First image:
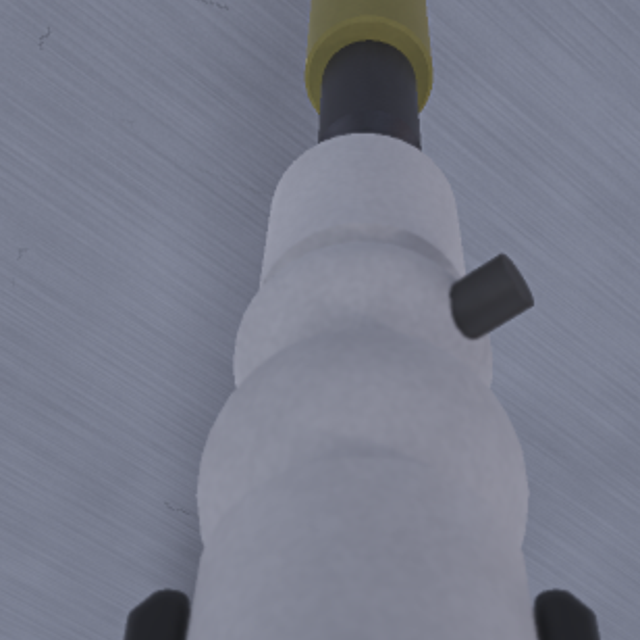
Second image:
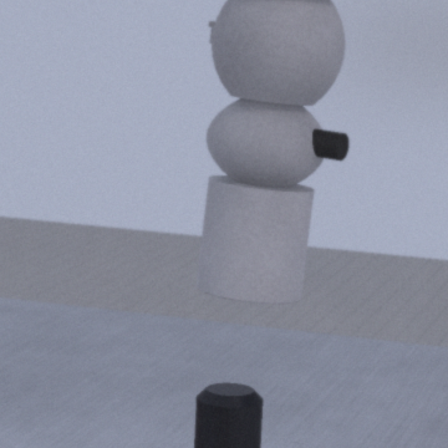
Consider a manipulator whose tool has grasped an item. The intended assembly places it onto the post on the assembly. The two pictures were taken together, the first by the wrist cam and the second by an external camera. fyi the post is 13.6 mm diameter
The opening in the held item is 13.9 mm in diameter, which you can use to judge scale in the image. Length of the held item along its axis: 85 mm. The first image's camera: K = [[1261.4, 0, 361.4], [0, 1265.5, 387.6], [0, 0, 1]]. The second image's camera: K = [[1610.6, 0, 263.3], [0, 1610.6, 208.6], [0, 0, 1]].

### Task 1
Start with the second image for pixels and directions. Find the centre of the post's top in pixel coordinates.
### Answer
[230, 389]

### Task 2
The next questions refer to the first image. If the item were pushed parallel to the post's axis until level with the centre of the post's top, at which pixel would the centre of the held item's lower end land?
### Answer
[363, 141]

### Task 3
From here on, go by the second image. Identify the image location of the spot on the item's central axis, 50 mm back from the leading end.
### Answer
[278, 46]

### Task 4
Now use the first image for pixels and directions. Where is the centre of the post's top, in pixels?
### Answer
[369, 165]

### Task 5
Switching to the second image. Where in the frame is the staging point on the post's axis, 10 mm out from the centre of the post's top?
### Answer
[232, 341]

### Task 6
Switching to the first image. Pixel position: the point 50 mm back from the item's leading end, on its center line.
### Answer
[362, 492]

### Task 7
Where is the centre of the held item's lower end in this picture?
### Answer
[363, 220]

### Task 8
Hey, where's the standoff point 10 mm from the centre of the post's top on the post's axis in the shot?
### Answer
[369, 204]

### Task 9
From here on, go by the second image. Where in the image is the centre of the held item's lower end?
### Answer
[248, 293]

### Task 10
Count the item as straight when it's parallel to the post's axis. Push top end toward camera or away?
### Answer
toward

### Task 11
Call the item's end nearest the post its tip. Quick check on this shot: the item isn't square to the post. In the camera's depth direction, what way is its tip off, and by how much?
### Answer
Toward the camera, 2°

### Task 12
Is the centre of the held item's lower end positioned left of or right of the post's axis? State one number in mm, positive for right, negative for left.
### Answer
2.7

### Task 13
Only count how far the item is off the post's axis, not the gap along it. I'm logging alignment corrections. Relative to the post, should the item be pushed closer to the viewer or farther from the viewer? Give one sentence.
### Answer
It should be pushed closer to the viewer.

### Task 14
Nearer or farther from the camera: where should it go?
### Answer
nearer

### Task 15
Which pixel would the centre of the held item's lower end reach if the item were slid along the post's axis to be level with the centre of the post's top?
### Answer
[243, 387]

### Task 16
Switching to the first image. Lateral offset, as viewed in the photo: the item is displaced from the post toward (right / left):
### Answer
Left
